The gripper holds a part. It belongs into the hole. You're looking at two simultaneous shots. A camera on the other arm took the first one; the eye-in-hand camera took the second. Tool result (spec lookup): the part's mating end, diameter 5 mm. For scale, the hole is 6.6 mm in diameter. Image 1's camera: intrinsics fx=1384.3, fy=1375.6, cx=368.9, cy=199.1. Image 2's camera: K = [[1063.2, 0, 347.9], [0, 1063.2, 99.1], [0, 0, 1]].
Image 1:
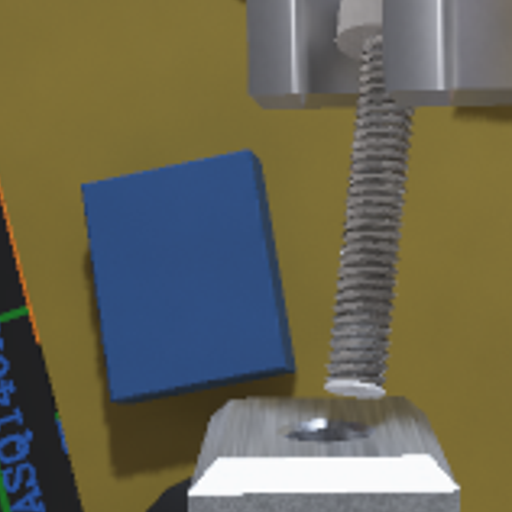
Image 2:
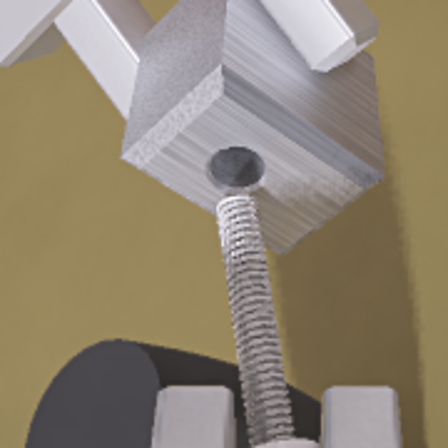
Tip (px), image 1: (354, 392)
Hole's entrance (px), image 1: (326, 430)
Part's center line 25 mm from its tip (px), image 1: (386, 96)
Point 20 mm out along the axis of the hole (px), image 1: (325, 172)
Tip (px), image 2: (236, 204)
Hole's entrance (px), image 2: (237, 170)
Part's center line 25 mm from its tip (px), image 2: (268, 411)
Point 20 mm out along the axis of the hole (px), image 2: (229, 300)
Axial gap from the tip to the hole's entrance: 3 mm
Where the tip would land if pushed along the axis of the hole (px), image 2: (237, 189)
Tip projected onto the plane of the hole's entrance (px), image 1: (355, 424)

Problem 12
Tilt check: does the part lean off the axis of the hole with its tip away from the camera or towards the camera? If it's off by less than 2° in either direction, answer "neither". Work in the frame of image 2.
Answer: Towards

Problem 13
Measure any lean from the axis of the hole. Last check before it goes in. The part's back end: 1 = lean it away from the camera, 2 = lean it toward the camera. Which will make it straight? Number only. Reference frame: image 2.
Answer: 2

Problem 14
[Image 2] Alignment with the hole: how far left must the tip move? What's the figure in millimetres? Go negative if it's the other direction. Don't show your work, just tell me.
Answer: 0

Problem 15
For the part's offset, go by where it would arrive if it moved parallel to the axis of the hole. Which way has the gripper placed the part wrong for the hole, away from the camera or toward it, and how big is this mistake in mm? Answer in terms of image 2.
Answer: Away from the camera, 3 mm.

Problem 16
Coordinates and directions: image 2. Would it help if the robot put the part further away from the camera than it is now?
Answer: No

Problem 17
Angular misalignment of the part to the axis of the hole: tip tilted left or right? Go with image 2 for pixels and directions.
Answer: Left

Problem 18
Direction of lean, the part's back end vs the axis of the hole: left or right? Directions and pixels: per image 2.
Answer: Right

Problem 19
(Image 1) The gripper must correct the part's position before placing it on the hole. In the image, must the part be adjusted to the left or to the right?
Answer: To the left

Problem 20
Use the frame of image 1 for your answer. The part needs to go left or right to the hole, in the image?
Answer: Left
